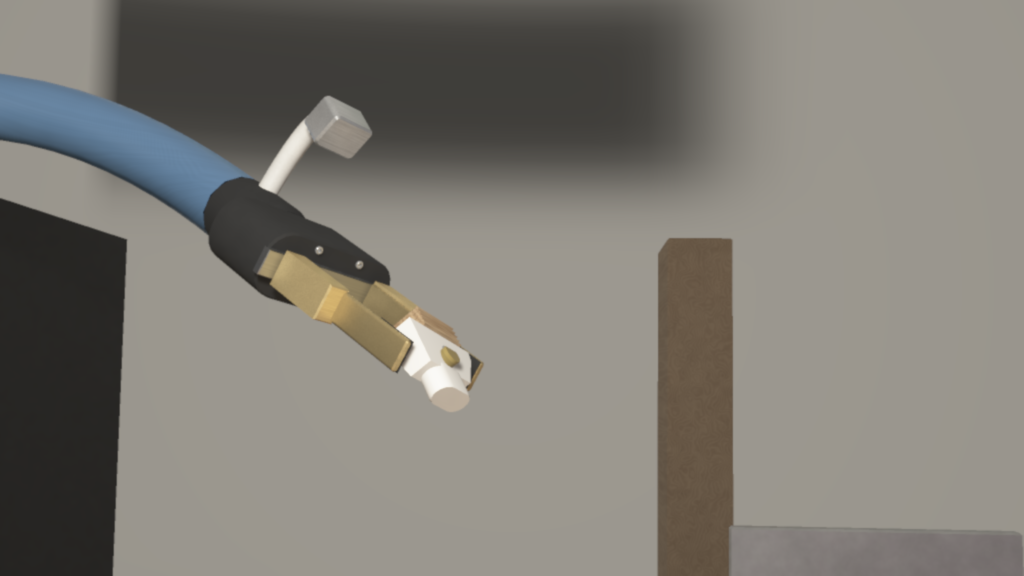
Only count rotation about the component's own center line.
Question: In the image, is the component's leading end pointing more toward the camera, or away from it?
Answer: toward
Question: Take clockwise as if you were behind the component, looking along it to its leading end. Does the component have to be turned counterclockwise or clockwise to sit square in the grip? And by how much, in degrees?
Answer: clockwise, 8°
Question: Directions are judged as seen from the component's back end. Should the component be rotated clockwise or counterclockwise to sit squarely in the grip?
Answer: clockwise
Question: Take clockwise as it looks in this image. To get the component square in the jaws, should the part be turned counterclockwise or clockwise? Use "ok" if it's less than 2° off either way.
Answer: counterclockwise
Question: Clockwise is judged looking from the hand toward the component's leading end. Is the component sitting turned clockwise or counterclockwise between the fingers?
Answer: counterclockwise
